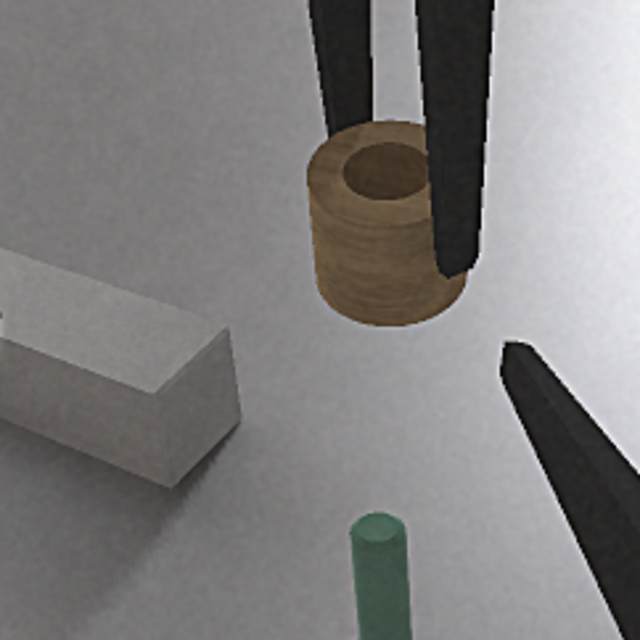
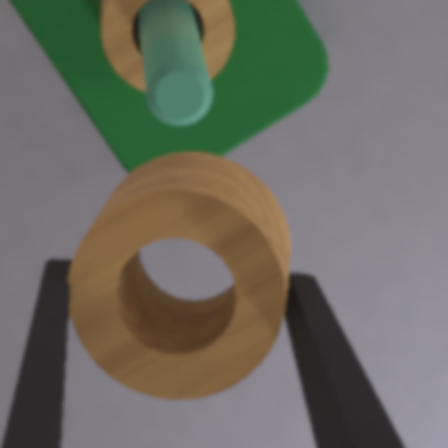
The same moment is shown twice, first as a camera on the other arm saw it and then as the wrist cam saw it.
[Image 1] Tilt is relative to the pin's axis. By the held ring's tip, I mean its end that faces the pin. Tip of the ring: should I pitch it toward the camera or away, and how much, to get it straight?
Toward, 9°
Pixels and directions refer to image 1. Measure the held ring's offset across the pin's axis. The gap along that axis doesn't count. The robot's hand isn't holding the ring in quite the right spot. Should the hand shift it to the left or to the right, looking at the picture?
It should shift it to the left.
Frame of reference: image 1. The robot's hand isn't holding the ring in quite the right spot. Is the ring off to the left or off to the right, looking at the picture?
It's off to the right.
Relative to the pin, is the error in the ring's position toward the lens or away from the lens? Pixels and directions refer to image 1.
Away from the lens
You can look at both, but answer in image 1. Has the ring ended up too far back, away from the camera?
Yes
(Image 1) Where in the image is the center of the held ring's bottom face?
[391, 274]
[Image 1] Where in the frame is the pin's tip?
[377, 526]
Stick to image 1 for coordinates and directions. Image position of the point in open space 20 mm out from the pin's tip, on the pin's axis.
[369, 410]
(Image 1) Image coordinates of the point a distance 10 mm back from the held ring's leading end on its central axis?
[388, 209]
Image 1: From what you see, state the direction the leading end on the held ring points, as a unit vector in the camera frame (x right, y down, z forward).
[0.07, 0.69, 0.72]
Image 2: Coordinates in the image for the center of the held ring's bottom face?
[193, 247]
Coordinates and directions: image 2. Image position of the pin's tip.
[179, 95]
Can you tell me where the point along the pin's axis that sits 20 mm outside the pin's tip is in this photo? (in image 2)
[188, 145]
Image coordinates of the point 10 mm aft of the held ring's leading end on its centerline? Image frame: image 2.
[182, 278]
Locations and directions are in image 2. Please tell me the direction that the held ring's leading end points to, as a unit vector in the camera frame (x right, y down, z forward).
[0.07, -0.26, 0.96]
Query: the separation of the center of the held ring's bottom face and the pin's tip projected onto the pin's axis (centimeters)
3.88 cm
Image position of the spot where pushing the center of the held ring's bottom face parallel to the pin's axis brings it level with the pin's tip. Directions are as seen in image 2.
[175, 131]
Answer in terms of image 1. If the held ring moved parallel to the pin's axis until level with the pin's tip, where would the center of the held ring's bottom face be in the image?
[404, 514]
